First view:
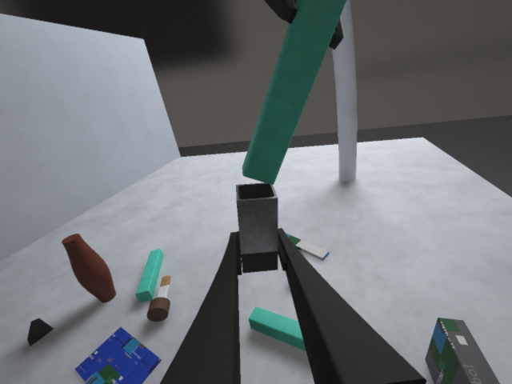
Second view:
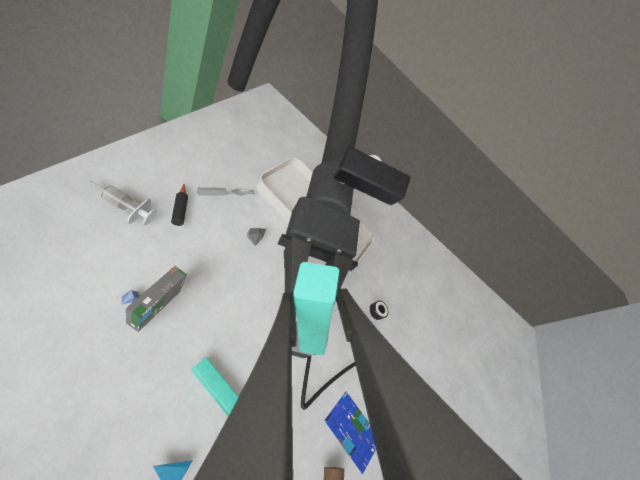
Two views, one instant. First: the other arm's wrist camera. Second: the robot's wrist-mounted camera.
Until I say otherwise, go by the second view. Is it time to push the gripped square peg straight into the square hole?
Not yet. Swing the gripped square peg's tail end 21.6 deg right, pivoting on its leading end. Shift the gripped square peg 3.9 mm right and 10.3 mm up in the image. Then slide it straight in.
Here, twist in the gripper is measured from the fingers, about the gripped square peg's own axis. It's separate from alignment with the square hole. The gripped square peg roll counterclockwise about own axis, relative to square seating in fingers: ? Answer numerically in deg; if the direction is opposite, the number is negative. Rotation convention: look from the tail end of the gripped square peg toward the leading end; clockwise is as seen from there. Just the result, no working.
-14.7
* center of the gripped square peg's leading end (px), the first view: (257, 175)
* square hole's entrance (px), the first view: (255, 190)
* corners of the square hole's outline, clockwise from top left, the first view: (238, 185), (269, 183), (275, 197), (238, 199)
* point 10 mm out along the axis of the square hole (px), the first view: (254, 173)
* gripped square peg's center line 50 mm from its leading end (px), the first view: (289, 86)
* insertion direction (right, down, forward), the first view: [0.04, 0.90, 0.43]
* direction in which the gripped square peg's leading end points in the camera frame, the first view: [-0.32, 0.88, 0.35]
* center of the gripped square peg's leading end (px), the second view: (314, 340)
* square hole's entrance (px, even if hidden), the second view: (316, 329)
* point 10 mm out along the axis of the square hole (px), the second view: (321, 325)
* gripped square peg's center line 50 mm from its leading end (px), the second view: (315, 317)
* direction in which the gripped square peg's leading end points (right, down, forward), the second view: [-0.03, 0.57, 0.82]
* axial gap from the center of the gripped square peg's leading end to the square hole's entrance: 4.9 mm
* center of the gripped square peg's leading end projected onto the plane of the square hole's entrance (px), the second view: (311, 342)
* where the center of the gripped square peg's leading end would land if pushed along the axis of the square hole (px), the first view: (257, 183)
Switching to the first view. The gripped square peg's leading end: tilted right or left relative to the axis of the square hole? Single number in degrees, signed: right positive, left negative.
-21.4
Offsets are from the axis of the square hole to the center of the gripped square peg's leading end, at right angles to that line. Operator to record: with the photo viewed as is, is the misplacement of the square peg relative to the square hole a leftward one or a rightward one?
Rightward
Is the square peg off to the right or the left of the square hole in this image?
The right
